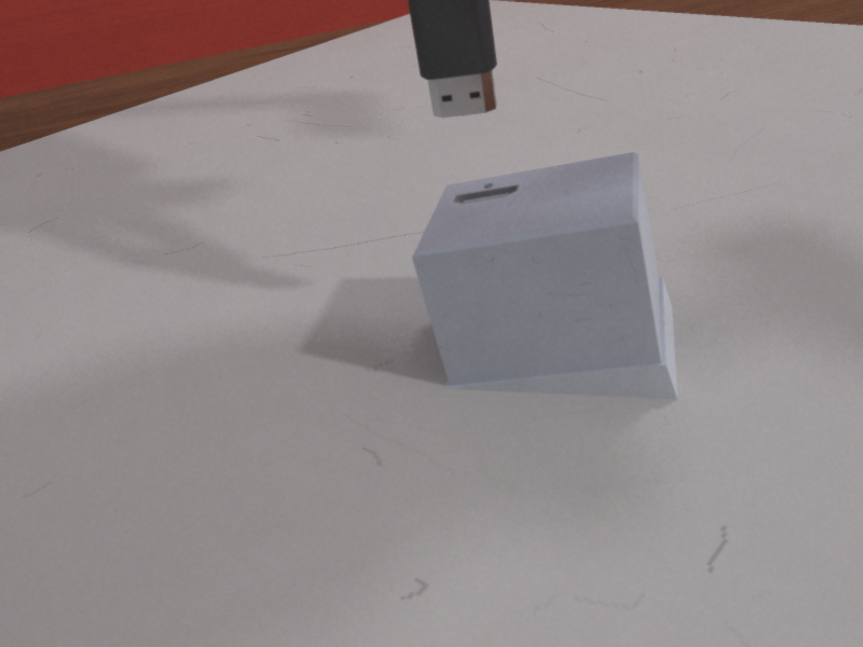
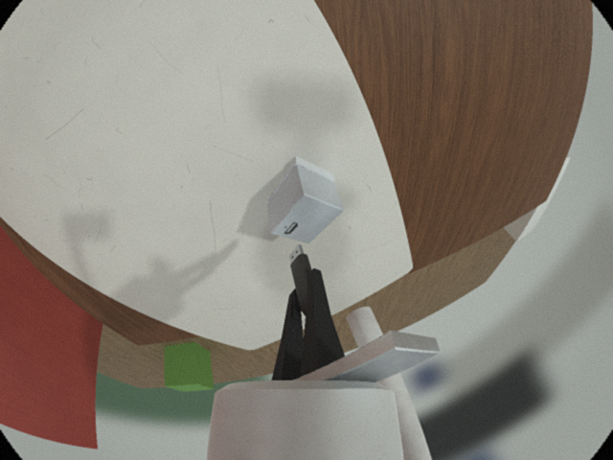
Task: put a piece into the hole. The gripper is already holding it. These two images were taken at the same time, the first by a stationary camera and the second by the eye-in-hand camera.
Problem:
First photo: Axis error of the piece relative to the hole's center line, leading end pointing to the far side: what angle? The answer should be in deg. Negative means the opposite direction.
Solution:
+2

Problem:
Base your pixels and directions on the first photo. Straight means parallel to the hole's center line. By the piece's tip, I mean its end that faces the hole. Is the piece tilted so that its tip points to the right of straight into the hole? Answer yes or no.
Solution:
no
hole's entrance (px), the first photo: (485, 194)
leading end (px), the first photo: (464, 112)
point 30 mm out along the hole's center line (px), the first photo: (454, 67)
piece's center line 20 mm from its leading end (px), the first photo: (451, 20)
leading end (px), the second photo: (296, 250)
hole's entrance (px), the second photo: (291, 228)
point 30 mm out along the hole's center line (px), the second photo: (297, 261)
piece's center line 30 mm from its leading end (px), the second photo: (305, 285)
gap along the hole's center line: 20.1 mm
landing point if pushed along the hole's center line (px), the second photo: (292, 229)
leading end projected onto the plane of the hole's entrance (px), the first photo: (485, 196)
